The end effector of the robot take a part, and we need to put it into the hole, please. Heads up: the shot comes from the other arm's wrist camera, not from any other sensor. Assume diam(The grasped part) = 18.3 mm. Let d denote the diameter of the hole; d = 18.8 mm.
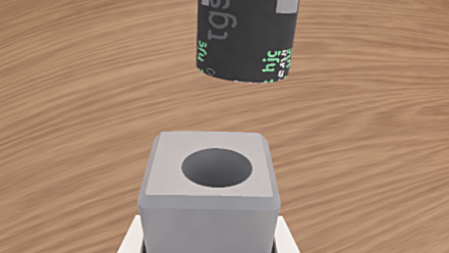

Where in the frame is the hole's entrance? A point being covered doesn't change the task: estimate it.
[217, 166]

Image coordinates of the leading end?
[242, 68]

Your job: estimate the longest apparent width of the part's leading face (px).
92 px

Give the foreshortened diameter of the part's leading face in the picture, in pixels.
28 px

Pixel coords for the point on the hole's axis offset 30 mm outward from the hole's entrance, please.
[220, 55]

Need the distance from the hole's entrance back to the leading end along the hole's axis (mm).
29.7 mm

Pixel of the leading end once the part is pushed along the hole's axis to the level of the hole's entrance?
[234, 184]

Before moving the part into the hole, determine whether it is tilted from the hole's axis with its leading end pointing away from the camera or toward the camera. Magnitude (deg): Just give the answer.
away, 1°

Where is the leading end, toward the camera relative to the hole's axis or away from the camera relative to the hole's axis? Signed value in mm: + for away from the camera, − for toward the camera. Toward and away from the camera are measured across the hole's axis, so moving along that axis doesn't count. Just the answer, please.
-7.6

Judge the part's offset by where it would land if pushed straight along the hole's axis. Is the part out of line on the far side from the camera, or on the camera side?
On the camera side, 7.6 mm.

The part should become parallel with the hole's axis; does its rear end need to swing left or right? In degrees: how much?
left, 1°

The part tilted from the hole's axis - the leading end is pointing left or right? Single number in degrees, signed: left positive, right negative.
+1

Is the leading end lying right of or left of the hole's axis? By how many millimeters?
right, 4.7 mm

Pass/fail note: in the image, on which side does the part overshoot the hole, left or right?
Right
